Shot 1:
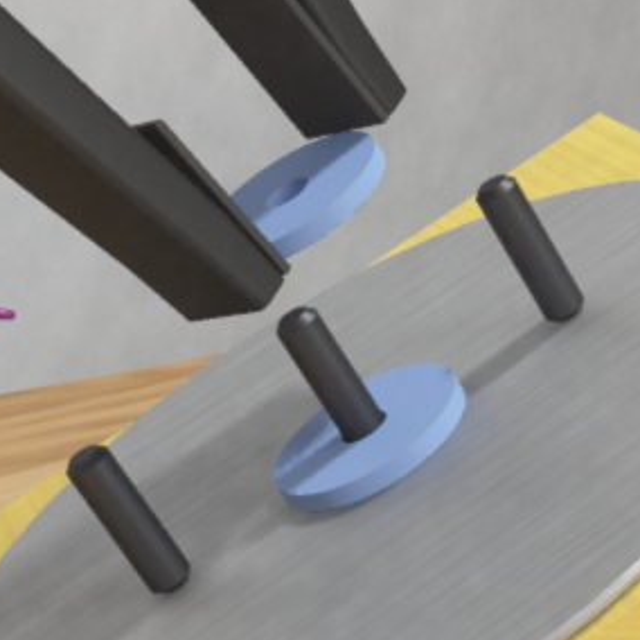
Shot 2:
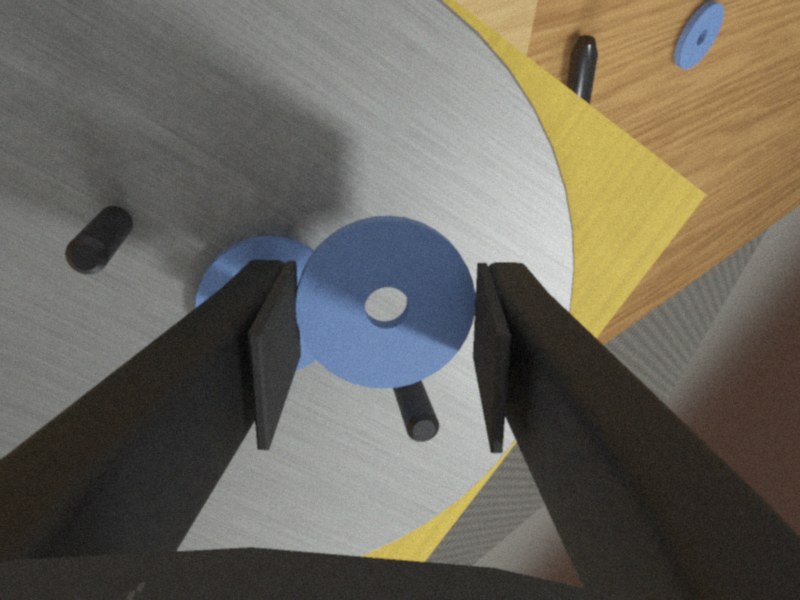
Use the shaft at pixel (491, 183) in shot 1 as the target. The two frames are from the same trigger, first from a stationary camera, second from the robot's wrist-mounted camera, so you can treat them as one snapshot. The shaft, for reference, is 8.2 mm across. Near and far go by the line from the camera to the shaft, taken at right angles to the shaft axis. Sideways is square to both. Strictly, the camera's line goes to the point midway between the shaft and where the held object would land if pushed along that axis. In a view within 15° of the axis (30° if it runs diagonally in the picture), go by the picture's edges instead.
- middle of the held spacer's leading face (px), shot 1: [299, 210]
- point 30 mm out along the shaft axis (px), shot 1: [409, 41]
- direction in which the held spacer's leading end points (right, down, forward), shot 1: [0.45, 0.77, 0.46]
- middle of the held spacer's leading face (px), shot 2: [385, 300]
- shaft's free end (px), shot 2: [424, 430]
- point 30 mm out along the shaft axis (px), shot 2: [452, 508]
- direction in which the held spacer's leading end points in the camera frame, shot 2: [-0.11, -0.36, 0.93]
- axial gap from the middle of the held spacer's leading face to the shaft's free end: 7 mm
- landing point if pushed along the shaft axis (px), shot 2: [380, 289]
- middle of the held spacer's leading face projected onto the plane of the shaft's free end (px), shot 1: [319, 242]
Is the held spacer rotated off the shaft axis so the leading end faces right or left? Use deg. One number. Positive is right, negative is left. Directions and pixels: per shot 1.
+2.0
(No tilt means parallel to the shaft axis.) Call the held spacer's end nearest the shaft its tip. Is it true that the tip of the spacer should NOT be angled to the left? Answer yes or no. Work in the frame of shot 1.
no
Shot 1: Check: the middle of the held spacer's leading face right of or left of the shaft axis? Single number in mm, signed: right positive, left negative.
-32
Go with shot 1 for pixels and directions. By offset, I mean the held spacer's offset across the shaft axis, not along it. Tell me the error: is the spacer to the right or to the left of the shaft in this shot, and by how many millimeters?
To the left, 32 millimeters
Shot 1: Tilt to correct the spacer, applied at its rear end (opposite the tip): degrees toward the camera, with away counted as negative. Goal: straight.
-2.1°
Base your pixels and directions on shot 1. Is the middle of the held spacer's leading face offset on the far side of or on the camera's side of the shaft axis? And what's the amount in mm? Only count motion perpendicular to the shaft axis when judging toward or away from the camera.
far side, 21 mm
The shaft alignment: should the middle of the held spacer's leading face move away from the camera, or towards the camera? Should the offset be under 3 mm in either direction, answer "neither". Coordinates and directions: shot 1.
towards
